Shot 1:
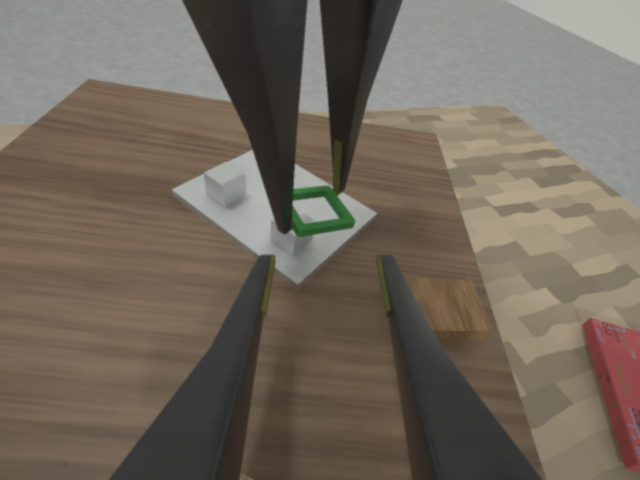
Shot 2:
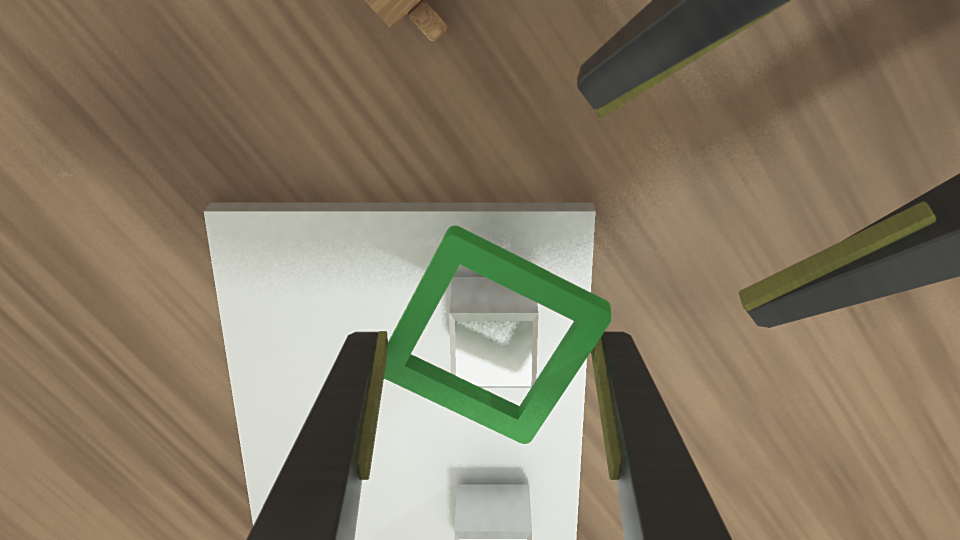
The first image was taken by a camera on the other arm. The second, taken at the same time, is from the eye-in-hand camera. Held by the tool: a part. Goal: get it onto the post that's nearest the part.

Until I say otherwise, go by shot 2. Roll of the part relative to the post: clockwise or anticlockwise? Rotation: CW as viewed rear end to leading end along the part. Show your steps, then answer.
Across its leading end, its midline runs from (413, 294) to (569, 370)
Matched to the post, that would run from (405, 328) to (580, 337)
So it's rolled about 27° clockwise
Final answer: clockwise

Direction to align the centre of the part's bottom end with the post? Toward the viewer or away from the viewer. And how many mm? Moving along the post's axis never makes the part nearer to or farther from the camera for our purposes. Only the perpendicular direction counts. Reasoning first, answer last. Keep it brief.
Shot 2: leading end at (492, 332), post at (493, 354)
Shot 1: leading end at (314, 212), post at (293, 218)
Let g be the gap along the axis, d the offset away from shot 2's camera, and s the offset to the right in shot 2
s ≈ -0.2 mm
In shot 2 it looks -3.9 mm out along the axis: 0.52 g + 0.85 d = -3.9
In shot 1 it looks 10.0 mm across the axis (right is positive): -0.81 d - 0.59 s = 10.0
Solving: g = 12.4 mm, d = -12.2 mm
Final answer: away, 12.2 mm

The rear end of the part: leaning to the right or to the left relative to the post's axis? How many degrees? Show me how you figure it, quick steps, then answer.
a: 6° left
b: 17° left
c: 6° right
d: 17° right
Leading end at (492, 332)
10 mm back along its center line: (487, 361)
If it were straight, that would be at (492, 362)
The difference has a component of 5.6 px to the left
At about 5.86 px/mm, that's 5.6 / 5.86 = 1.0 mm
Its rear end leans asin(1.0 / 10) = 6° that way, so its leading end points to the right
Final answer: a

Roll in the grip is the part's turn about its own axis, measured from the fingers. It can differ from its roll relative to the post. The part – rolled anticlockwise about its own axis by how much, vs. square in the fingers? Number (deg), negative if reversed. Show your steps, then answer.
Across its leading end, its midline runs from (413, 294) to (569, 370)
Square in the fingers, that would run from (405, 328) to (580, 336)
So it's rolled about 27° clockwise
Final answer: -27

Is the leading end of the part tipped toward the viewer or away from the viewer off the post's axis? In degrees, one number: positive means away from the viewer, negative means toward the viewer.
+1
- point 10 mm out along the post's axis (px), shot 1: (295, 205)
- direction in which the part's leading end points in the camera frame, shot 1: [-0.21, 0.74, 0.64]
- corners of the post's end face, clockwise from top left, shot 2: (455, 320), (532, 320), (531, 386), (456, 386)
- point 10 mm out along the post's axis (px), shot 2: (494, 381)
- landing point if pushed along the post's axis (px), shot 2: (492, 300)
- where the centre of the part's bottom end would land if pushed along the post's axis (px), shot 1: (311, 229)

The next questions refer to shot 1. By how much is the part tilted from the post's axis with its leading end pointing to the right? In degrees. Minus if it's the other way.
-4

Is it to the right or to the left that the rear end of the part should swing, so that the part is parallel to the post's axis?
left

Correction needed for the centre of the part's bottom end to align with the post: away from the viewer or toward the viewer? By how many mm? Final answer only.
away, 6.7 mm

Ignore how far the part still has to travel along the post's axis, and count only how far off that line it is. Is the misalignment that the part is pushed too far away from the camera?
No
